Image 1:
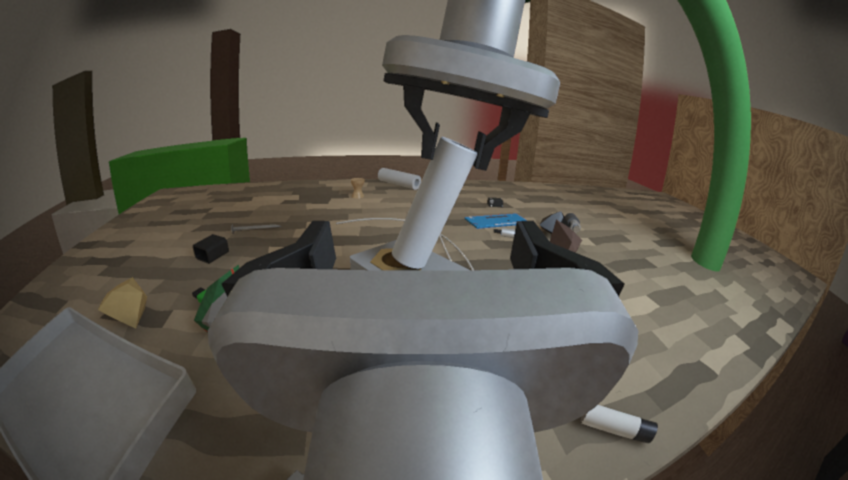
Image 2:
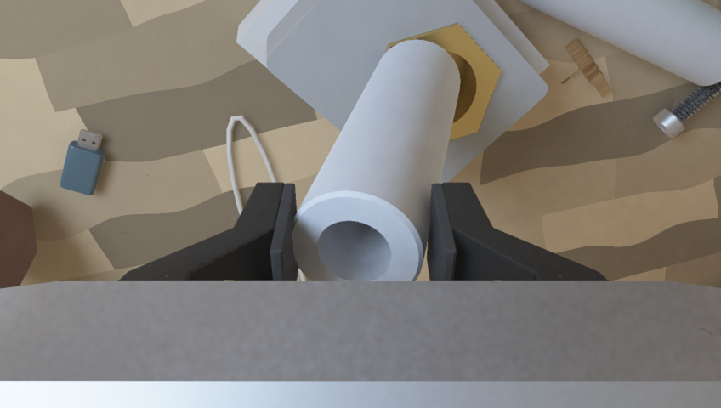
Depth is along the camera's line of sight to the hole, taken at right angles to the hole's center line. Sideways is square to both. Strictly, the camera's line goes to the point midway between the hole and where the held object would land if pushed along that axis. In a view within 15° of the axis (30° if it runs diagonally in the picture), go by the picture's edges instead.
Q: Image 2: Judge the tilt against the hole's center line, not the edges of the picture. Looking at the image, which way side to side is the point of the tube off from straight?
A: Right

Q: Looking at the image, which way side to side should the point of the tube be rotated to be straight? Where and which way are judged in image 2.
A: Left

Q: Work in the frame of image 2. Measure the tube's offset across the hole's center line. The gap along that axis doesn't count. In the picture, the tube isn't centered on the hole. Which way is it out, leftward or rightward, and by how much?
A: Leftward, 3.6 mm

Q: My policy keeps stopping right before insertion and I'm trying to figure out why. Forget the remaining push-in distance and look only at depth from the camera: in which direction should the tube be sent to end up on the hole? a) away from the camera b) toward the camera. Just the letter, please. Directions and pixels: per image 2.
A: a
